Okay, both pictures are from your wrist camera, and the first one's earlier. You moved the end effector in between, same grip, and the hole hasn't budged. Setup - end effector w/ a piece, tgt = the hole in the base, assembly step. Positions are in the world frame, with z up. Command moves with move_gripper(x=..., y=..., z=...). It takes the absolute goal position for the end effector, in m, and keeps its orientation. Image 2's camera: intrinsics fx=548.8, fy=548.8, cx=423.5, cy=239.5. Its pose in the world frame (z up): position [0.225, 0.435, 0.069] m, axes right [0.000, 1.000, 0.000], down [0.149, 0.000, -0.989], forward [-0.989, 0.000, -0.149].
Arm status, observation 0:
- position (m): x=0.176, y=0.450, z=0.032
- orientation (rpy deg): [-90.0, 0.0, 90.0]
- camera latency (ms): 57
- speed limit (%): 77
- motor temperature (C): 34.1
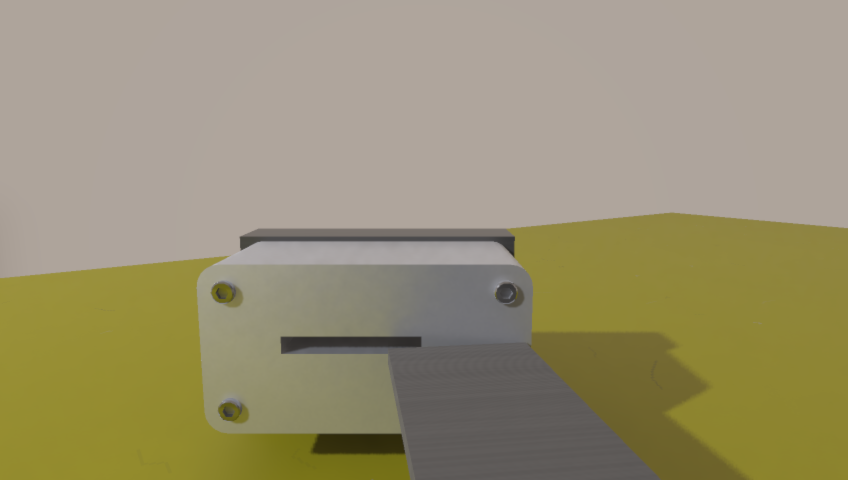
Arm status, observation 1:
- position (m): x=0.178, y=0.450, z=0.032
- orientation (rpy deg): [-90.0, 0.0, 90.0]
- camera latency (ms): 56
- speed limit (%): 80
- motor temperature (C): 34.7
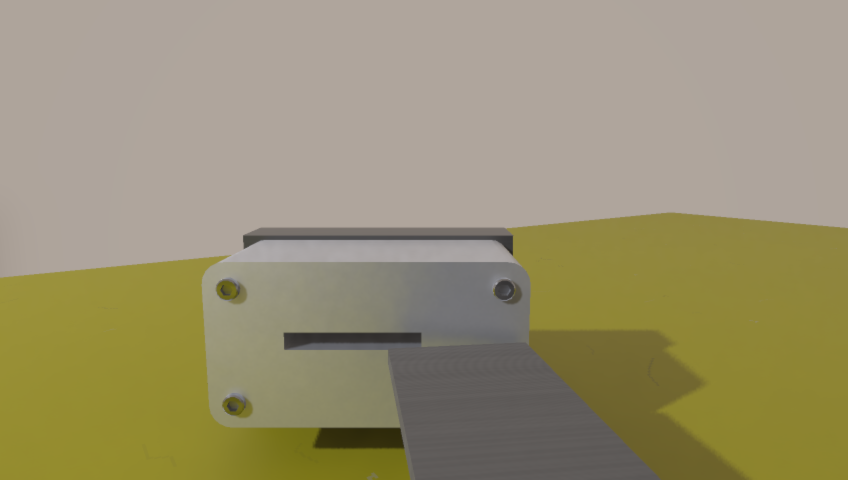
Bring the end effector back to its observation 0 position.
move_gripper(x=0.176, y=0.450, z=0.032)
